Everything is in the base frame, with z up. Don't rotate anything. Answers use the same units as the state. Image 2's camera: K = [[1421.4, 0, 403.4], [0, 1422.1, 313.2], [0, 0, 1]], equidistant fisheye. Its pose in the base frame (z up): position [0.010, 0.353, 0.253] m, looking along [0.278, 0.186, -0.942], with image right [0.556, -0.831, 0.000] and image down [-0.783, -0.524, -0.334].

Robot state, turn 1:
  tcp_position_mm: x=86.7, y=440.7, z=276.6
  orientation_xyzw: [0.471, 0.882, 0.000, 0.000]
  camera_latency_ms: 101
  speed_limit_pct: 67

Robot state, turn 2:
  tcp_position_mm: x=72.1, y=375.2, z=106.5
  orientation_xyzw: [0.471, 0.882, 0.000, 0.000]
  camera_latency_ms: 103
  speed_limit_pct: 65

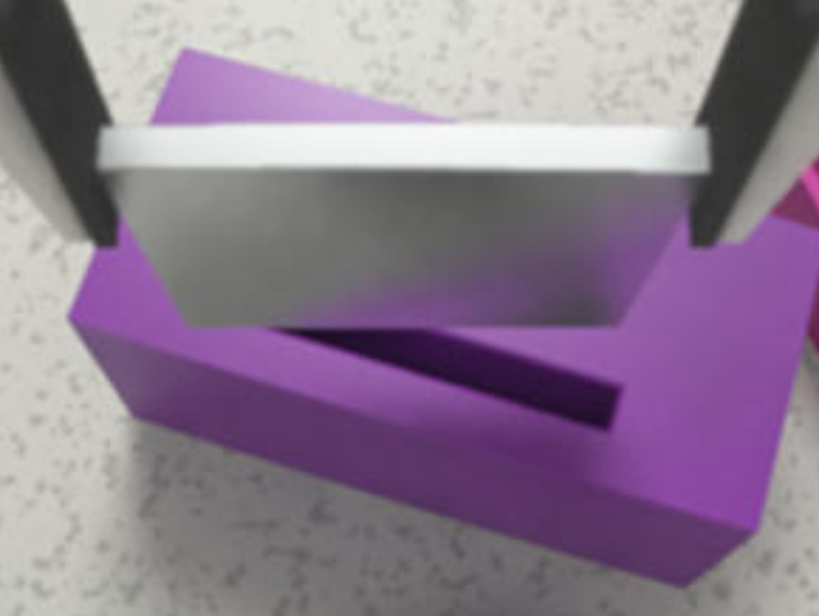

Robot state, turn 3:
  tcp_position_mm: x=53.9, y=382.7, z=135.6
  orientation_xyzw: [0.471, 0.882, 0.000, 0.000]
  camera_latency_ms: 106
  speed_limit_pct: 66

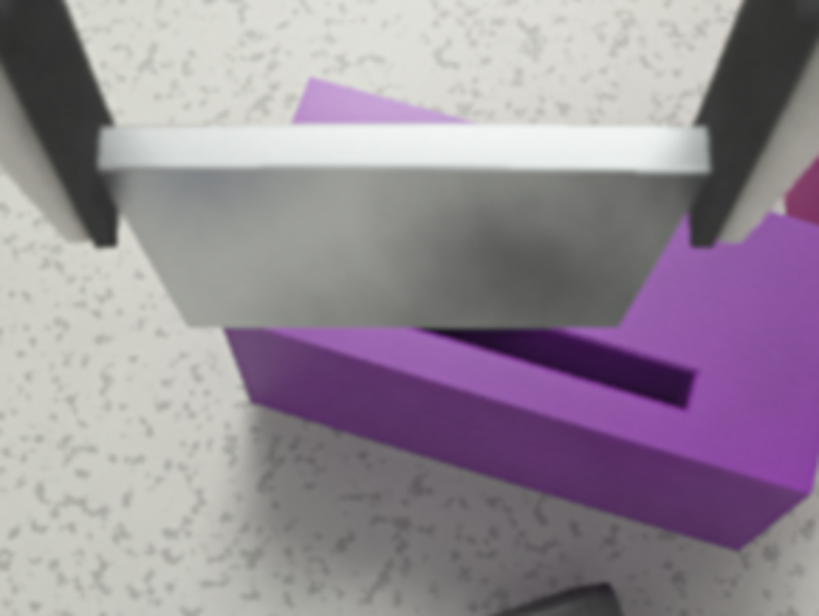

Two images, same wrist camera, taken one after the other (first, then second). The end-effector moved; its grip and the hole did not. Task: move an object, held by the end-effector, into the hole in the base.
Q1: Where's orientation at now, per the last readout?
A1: [0.471, 0.882, 0.000, 0.000]

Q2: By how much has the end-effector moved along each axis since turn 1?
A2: x=-32.8, y=-58.0, z=-141.0

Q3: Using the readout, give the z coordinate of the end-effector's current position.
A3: 135.6

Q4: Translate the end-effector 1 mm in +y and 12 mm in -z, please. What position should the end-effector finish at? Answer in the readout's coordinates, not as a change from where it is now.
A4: x=53.9, y=383.7, z=123.6
